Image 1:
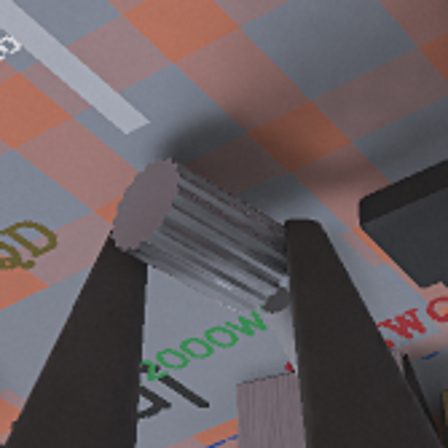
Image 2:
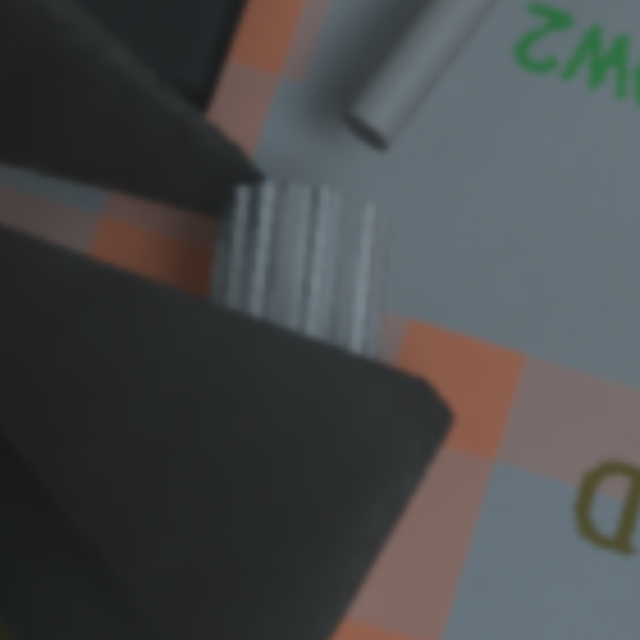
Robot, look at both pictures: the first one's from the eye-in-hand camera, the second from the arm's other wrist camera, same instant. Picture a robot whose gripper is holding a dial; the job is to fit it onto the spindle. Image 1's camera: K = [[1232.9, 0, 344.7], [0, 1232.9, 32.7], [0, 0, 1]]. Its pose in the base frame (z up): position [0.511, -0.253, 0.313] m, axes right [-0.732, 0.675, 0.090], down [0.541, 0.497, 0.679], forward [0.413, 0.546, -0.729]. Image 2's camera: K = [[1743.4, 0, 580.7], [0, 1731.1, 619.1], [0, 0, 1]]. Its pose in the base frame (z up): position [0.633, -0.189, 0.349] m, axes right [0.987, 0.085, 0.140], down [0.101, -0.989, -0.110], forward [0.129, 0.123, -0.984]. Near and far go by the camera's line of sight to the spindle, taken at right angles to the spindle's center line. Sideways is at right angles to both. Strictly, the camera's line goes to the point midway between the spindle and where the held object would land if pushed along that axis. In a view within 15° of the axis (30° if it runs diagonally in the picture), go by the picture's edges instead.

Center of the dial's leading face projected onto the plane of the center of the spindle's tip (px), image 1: (274, 299)
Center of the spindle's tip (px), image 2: (364, 132)
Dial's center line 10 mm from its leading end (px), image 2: (295, 317)
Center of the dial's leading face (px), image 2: (306, 212)

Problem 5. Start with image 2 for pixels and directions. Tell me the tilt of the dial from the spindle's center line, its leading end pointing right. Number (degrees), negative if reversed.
-28.5

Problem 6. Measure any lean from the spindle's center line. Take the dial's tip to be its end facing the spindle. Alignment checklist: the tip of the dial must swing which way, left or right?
right
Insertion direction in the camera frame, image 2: [0.55, -0.82, 0.17]
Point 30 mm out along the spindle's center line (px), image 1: (219, 190)
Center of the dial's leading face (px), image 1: (258, 267)
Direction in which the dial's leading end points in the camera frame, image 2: [0.08, -0.99, 0.10]
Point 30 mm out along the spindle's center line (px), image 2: (175, 387)
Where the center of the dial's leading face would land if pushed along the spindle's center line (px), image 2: (365, 132)
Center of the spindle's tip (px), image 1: (275, 299)
